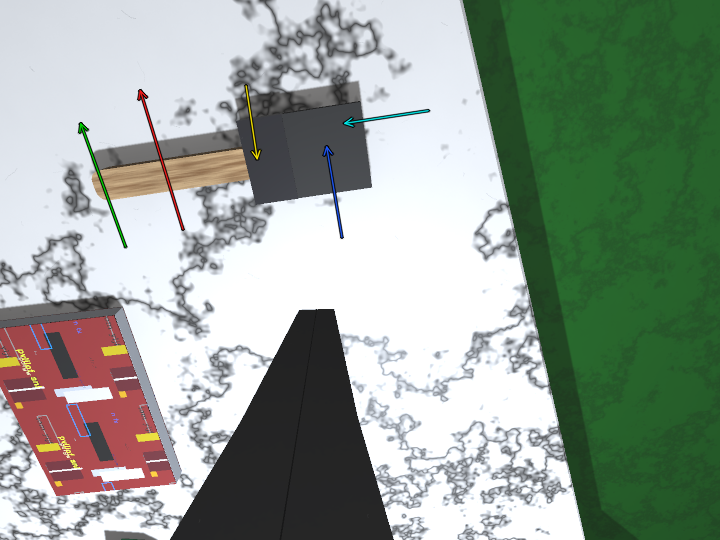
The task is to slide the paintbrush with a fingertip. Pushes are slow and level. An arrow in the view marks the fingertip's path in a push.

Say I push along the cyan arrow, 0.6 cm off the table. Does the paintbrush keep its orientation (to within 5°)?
Yes.
